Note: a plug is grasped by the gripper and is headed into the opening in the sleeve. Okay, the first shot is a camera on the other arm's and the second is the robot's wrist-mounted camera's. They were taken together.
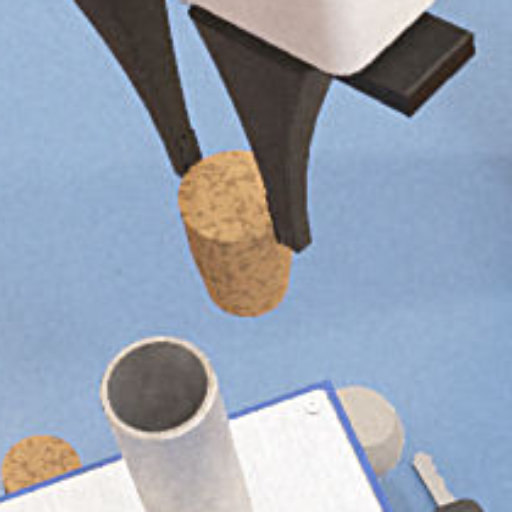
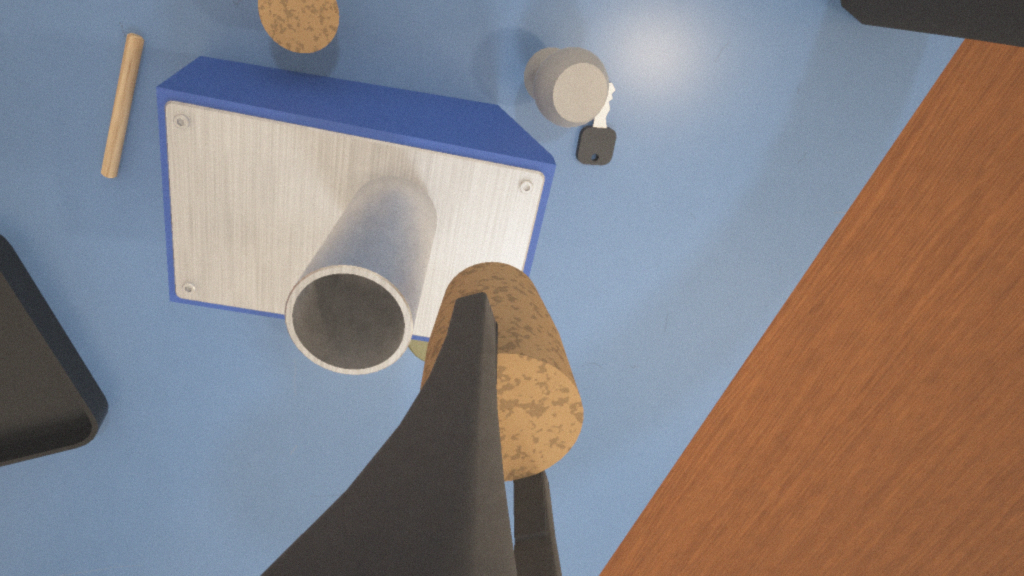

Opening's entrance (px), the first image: x=157, y=385
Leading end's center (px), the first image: x=247, y=282
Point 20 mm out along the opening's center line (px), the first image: x=141, y=341
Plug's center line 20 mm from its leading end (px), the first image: x=240, y=235
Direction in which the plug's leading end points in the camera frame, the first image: [0.20, 0.68, 0.70]
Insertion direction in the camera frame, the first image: [0.25, 0.69, 0.68]
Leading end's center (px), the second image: x=491, y=304
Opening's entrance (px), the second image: x=348, y=323
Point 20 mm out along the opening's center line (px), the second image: x=327, y=374
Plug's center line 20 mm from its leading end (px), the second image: x=495, y=360
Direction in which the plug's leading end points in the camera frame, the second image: [-0.06, -0.49, 0.87]
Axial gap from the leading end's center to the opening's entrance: 7.2 mm
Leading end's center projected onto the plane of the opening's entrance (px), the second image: x=491, y=289
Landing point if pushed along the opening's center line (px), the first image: x=251, y=298

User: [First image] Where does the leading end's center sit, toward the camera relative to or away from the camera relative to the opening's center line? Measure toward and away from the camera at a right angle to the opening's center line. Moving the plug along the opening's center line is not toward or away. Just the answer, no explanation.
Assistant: Away

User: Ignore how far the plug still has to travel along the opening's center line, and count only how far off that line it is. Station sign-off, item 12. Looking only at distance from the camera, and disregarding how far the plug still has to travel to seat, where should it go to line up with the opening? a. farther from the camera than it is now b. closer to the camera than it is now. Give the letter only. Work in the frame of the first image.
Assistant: b

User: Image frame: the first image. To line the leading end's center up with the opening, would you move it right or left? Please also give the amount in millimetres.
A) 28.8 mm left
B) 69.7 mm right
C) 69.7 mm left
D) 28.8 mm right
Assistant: A

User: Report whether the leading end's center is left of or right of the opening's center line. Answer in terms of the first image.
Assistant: Right

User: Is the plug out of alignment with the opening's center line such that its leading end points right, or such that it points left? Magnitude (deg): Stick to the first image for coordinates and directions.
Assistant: Left, 3 degrees

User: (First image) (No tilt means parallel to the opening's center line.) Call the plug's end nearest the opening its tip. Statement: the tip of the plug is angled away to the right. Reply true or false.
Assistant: false

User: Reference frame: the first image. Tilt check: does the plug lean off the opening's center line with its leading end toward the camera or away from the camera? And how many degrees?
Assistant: Away, 2 degrees

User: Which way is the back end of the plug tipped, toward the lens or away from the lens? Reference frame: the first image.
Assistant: Toward the lens

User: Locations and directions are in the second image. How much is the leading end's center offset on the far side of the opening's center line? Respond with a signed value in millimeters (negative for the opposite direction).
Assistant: -16.5

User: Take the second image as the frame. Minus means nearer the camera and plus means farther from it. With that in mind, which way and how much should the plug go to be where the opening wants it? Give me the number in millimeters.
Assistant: +16.5 mm
